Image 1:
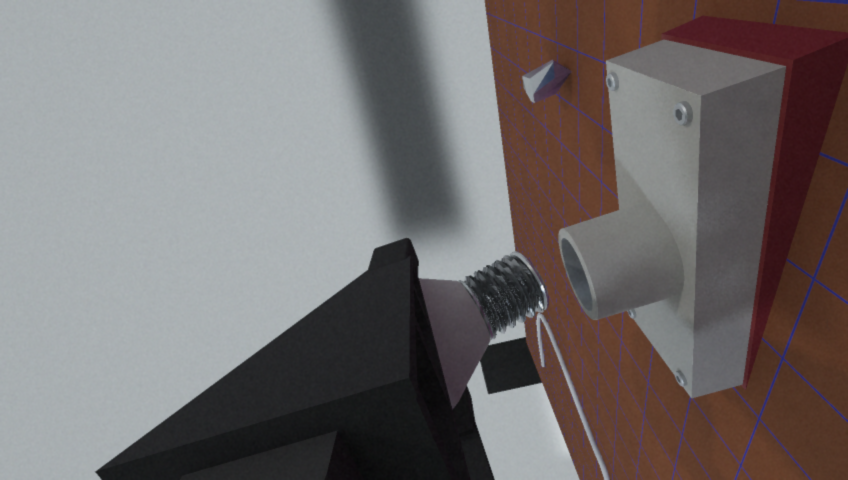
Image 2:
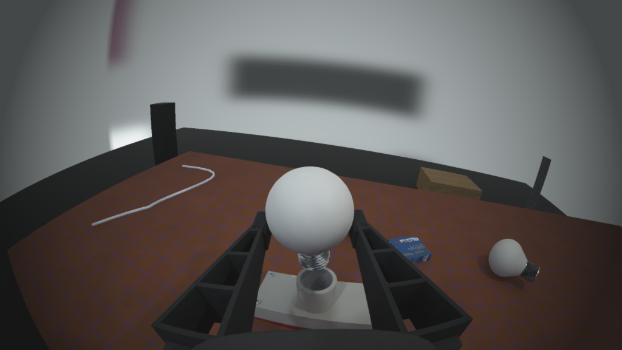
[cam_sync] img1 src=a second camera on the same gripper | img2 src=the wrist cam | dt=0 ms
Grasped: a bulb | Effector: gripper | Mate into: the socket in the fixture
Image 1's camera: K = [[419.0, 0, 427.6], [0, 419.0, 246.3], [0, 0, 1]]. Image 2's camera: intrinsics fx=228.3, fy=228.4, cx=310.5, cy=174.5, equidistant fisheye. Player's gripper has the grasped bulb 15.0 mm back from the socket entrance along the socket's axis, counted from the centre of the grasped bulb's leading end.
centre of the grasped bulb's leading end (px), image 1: [530, 279]
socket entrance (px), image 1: [576, 274]
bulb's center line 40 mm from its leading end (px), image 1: [438, 329]
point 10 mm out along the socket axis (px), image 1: [548, 282]
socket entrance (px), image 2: [316, 278]
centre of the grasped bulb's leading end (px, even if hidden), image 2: [314, 258]
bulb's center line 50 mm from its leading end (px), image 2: [310, 219]
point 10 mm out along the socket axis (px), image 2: [316, 270]
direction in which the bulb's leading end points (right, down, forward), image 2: [0.06, 0.79, 0.61]
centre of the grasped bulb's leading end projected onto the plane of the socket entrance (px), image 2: [314, 271]
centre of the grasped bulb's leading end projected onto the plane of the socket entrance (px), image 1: [568, 267]
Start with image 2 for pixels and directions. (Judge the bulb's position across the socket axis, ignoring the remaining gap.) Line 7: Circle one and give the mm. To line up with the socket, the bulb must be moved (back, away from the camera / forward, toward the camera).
Forward, toward the camera, 9 mm
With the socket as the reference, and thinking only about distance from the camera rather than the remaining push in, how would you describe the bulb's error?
Further from the camera than the target
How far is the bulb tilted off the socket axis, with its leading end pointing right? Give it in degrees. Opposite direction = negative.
2
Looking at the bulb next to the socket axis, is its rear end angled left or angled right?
left
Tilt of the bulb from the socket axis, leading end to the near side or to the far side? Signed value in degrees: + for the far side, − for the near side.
17
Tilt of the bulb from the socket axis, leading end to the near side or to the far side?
far side
